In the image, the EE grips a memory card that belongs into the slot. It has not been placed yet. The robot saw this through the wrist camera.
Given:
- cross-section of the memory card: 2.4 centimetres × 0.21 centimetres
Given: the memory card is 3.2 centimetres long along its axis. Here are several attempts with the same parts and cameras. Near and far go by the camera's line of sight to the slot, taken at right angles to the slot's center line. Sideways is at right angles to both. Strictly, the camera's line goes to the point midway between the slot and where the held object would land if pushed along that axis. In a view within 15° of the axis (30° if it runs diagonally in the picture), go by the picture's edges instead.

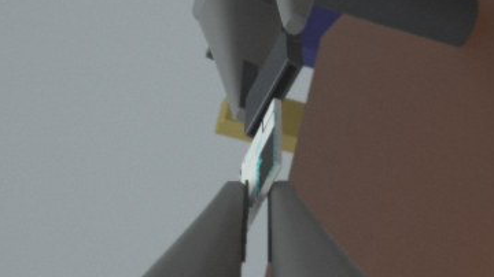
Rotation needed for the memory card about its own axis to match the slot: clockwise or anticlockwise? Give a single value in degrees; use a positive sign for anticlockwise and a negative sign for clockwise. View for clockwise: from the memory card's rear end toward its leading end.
-4
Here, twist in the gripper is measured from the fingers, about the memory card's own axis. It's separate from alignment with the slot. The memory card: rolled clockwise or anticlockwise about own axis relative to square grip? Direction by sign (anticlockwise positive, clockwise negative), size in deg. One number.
-23
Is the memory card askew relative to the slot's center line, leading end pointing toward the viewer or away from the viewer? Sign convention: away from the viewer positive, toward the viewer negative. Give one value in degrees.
0
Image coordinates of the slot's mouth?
[273, 101]

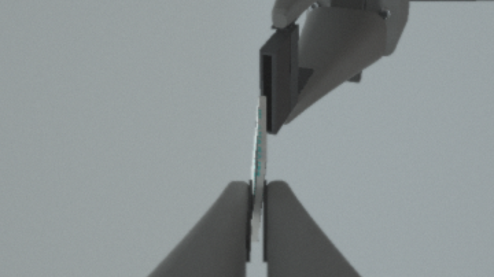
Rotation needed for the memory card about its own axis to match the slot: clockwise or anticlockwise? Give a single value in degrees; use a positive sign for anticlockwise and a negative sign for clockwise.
5
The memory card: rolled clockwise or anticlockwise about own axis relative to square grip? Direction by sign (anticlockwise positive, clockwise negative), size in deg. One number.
-5
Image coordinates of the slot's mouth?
[267, 94]

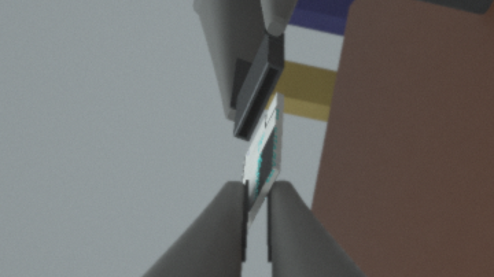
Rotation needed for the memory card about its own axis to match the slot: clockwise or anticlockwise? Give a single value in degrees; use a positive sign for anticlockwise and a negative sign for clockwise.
0
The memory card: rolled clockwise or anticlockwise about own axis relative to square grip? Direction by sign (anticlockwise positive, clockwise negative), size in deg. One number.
-22
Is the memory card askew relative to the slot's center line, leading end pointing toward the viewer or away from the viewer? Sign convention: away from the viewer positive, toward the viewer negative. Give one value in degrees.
-3
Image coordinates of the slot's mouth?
[257, 103]

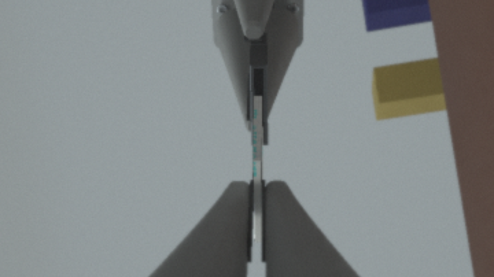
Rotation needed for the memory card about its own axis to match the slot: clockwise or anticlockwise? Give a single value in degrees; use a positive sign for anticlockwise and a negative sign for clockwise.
0
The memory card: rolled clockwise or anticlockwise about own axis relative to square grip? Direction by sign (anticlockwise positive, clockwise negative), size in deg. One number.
0
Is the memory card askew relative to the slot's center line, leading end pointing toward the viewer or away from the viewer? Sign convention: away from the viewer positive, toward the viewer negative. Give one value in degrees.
0
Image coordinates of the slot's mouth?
[259, 106]

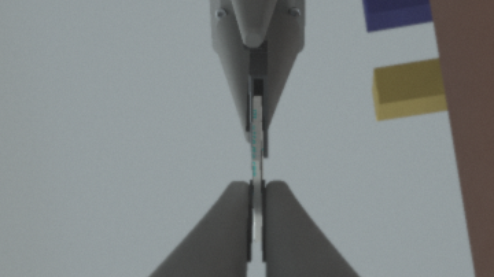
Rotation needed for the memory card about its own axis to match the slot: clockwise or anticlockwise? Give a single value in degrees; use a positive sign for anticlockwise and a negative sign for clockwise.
-1
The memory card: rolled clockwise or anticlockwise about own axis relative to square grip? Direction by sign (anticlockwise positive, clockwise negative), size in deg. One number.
1
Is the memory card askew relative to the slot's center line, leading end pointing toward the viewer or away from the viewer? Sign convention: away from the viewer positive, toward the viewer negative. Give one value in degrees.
0
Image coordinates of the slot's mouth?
[259, 118]

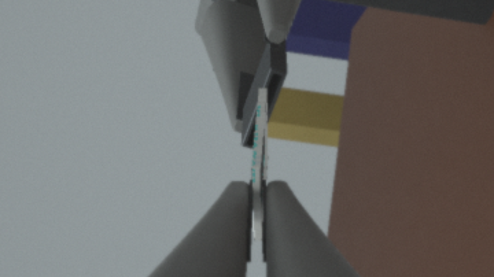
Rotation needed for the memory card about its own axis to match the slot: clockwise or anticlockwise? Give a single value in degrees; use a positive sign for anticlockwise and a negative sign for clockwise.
-19
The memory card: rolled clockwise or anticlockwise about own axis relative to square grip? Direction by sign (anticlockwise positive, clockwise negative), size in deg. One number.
0
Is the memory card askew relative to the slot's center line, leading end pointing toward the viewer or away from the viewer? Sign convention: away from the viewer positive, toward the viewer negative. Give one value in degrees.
-8
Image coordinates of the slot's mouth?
[263, 111]

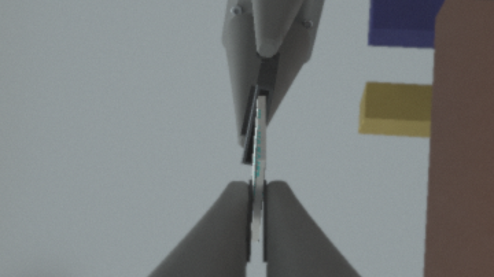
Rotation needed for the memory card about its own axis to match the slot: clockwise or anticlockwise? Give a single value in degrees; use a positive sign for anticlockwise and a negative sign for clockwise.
-6
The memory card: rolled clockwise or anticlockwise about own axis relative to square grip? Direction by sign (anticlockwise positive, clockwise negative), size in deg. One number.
-5
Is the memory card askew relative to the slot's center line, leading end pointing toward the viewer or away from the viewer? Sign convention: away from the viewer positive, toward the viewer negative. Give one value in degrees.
1
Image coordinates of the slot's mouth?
[257, 127]

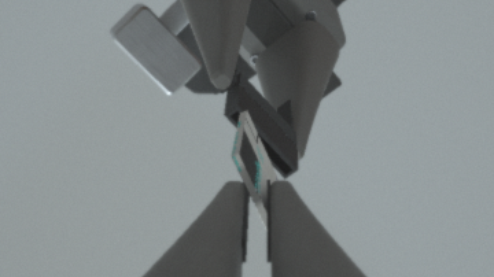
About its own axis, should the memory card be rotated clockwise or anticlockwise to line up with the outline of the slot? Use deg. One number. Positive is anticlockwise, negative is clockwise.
16
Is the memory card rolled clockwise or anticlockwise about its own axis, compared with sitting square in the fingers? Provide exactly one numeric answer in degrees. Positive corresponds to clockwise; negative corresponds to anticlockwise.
-22
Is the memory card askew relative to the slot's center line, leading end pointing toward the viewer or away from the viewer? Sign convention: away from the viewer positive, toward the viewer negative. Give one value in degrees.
8
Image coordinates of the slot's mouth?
[262, 143]
